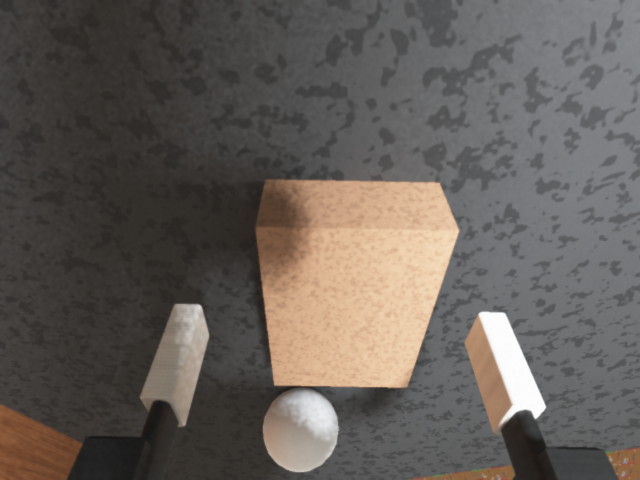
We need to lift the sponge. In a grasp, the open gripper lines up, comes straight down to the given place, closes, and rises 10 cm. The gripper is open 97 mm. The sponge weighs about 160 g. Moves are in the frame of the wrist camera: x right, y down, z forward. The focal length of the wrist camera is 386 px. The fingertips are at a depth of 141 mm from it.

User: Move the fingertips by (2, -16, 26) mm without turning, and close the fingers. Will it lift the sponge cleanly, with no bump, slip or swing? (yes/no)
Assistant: yes

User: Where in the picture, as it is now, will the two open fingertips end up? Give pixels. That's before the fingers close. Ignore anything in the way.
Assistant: (228, 271) and (452, 277)

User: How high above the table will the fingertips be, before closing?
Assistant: 10 mm
